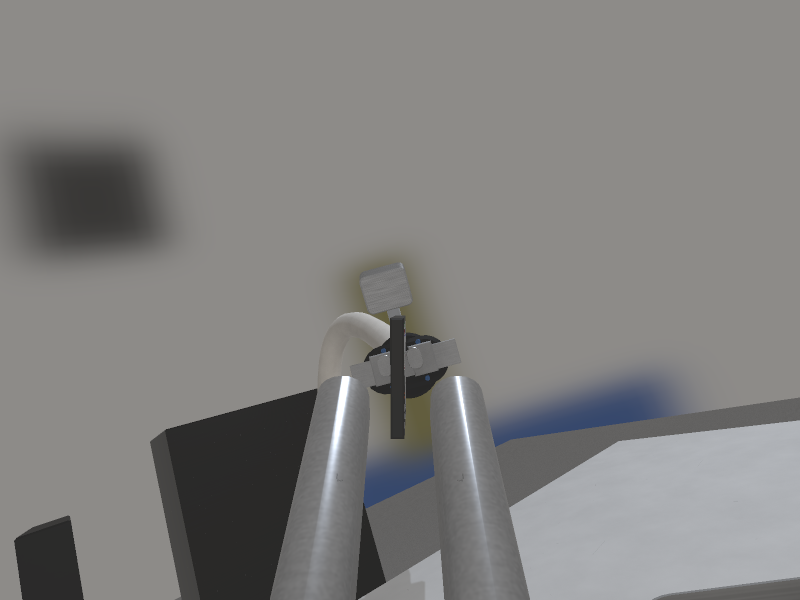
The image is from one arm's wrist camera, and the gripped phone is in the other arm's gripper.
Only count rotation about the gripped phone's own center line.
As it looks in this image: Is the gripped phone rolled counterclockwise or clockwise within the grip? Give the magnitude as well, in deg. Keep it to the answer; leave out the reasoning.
Clockwise, 15 degrees
